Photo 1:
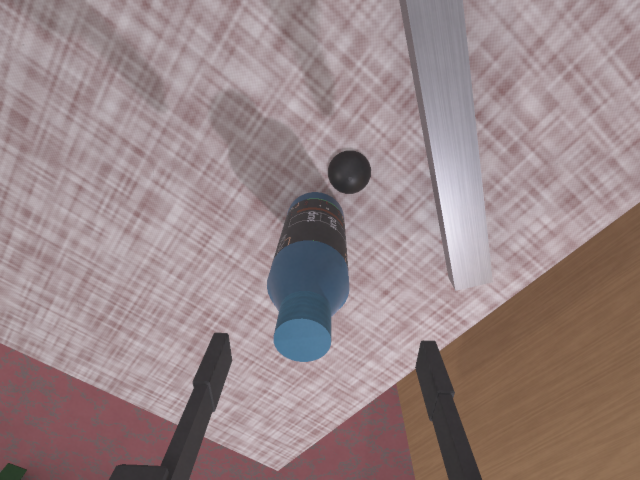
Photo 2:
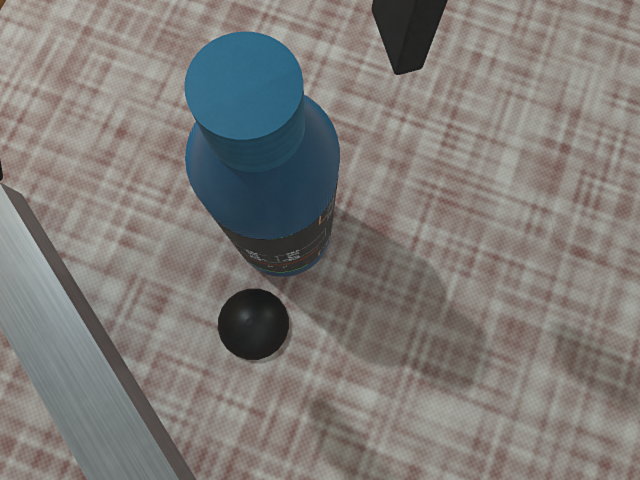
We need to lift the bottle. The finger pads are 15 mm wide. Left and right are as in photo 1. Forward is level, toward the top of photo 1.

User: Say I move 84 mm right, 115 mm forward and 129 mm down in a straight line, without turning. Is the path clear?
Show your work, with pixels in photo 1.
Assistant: Path of the gripper's tip: (323, 350) to (463, 62)
Height above the table: 153 mm to 24 mm
Nothing is in the way.
Answer: Yes
